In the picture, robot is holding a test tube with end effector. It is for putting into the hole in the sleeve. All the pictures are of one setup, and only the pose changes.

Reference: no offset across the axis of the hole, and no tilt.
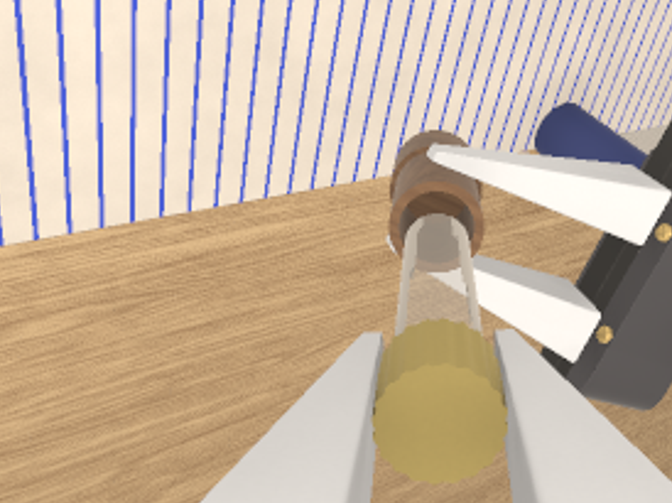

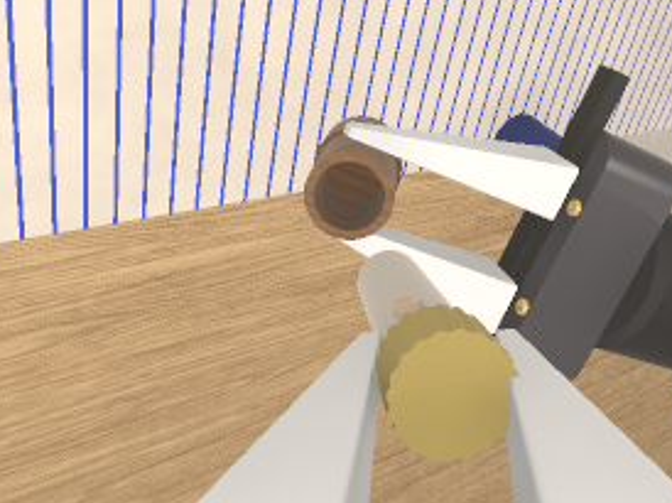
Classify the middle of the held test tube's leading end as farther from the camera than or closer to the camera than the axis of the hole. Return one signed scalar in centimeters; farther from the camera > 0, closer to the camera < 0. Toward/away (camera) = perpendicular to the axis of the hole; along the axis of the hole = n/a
1.06
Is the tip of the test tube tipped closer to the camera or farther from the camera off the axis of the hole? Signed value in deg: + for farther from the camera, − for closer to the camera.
9
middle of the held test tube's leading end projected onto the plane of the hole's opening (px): (391, 246)
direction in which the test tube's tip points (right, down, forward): [-0.21, -0.13, 0.97]

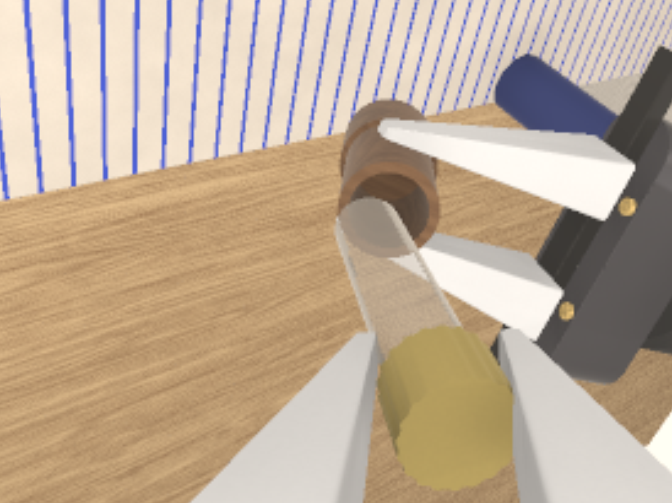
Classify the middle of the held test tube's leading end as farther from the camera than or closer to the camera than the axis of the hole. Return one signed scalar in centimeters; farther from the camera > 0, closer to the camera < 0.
0.24
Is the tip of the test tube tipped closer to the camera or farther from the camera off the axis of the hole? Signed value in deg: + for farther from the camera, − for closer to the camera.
0
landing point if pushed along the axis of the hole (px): (367, 220)
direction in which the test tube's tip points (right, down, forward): [-0.28, -0.37, 0.89]

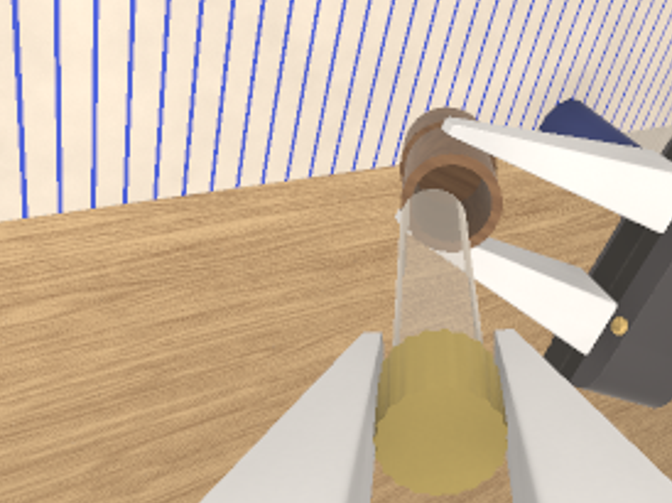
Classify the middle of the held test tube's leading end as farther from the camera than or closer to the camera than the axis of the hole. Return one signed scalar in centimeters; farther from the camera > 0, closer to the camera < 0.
0.20
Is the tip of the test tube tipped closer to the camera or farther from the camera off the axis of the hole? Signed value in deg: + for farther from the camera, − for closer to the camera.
-7
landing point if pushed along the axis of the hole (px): (433, 213)
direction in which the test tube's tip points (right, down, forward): [-0.05, -0.41, 0.91]
